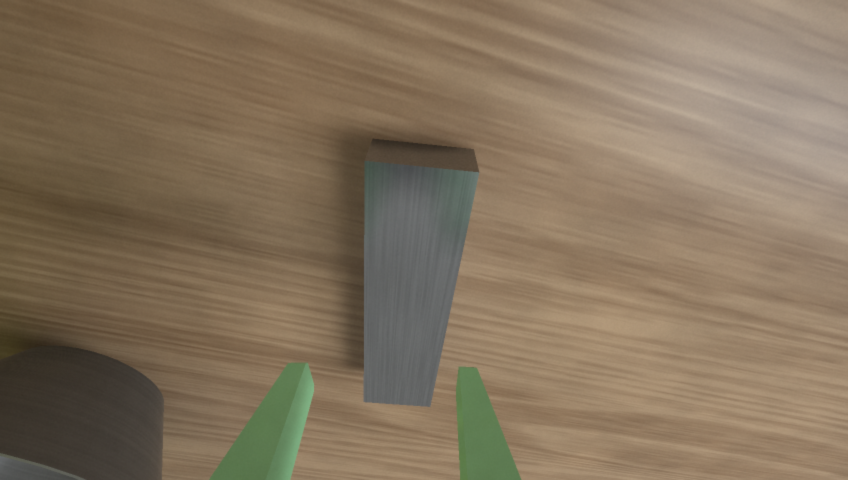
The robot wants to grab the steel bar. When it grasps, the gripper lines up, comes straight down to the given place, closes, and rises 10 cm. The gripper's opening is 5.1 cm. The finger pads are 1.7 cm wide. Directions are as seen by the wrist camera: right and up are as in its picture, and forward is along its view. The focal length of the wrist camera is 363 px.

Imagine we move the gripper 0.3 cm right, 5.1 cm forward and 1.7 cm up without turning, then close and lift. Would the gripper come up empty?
No.

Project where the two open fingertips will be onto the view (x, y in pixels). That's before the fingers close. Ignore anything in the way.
[350, 301] and [454, 303]
